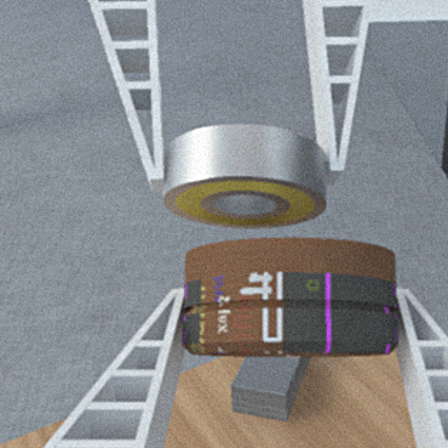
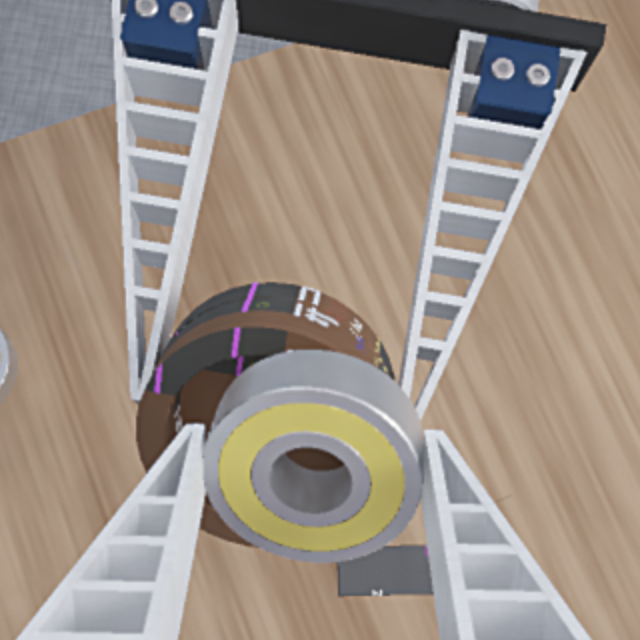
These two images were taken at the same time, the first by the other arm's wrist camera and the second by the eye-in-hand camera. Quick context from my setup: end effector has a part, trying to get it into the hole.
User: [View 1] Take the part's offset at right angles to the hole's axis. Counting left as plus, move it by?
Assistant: -11.1 mm

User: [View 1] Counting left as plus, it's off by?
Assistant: 11.1 mm

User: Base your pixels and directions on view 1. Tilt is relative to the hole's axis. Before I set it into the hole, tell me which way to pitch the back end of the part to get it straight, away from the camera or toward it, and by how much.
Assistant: Toward the camera by 5°

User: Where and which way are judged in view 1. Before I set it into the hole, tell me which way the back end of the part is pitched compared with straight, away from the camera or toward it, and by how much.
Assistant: Away from the camera by 5°

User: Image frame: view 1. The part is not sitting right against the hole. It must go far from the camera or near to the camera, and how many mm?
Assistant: Far from the camera, by 10.0 mm.
